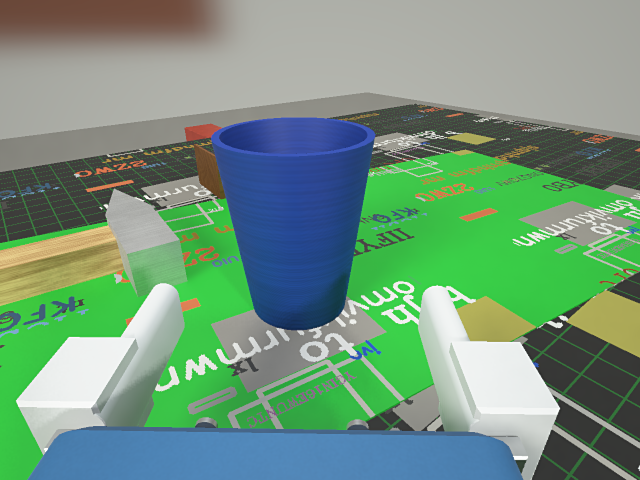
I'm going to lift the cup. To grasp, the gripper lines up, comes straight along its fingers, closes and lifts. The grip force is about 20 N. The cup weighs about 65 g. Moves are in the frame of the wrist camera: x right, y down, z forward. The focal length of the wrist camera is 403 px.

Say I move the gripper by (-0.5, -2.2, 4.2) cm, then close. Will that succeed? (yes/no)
no

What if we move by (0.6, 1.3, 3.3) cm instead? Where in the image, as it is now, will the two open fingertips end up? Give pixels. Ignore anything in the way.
(220, 326) and (415, 328)

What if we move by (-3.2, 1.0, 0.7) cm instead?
(105, 332) and (332, 334)

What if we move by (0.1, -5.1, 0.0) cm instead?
(185, 172) and (423, 172)

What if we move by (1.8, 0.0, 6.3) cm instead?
(256, 288) and (424, 290)

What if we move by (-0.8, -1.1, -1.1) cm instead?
(149, 281) and (405, 283)

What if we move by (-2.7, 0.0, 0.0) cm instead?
(109, 308) and (346, 311)

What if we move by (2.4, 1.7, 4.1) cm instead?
(260, 329) and (448, 331)
